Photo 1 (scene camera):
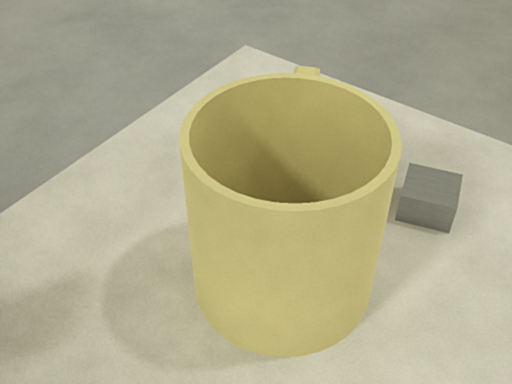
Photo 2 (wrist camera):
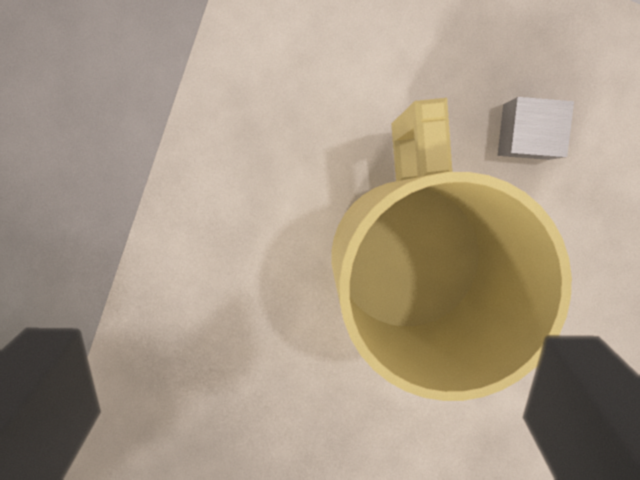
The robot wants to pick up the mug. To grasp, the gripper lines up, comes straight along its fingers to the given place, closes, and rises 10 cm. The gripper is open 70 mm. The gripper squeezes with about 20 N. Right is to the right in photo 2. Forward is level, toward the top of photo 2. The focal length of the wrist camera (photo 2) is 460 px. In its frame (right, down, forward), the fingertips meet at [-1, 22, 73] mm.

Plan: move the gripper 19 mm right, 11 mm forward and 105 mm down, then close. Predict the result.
It's held firmly, and lifts cleanly.

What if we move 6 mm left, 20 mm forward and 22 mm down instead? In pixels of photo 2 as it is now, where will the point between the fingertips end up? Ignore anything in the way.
[283, 237]

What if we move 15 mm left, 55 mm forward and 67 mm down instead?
[261, 105]

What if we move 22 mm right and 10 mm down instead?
[434, 355]
